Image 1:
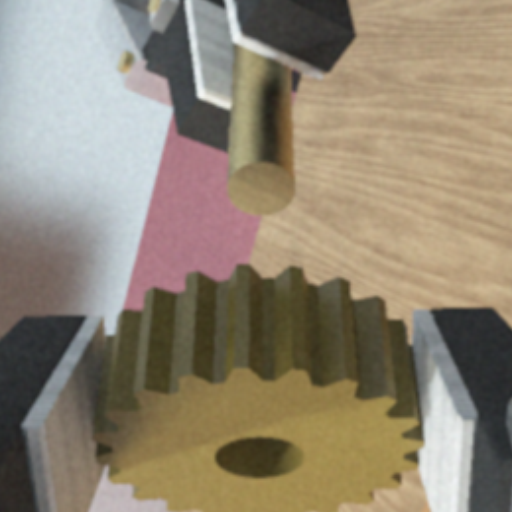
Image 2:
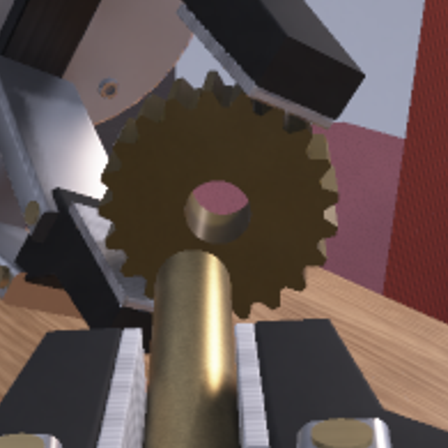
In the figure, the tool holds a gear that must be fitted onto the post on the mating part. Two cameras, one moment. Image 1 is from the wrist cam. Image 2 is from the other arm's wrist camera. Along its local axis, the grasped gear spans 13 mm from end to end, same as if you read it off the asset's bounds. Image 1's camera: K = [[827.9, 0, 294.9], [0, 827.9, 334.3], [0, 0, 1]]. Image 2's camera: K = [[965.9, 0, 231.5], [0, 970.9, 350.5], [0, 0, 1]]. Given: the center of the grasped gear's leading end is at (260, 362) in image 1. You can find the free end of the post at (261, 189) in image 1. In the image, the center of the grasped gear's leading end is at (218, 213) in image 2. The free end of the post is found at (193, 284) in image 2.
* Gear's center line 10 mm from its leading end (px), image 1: (259, 433)
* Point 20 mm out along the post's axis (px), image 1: (260, 291)
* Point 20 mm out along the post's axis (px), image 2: (193, 222)
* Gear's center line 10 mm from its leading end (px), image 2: (221, 191)
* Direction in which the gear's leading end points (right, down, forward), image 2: [-0.04, 0.48, -0.88]
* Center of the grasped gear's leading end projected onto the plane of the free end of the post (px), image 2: (222, 297)
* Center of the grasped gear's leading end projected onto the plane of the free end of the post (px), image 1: (260, 212)
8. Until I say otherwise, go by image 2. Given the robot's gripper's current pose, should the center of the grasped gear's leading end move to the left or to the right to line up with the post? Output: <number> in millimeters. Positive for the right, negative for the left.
-4
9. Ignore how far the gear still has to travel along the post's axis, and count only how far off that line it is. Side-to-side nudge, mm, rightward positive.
-4 mm
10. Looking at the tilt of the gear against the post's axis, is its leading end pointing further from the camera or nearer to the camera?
Nearer
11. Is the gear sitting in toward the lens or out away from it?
out
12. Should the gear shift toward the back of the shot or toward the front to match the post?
Toward the front
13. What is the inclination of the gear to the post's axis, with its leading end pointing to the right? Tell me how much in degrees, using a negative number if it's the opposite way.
-4.3
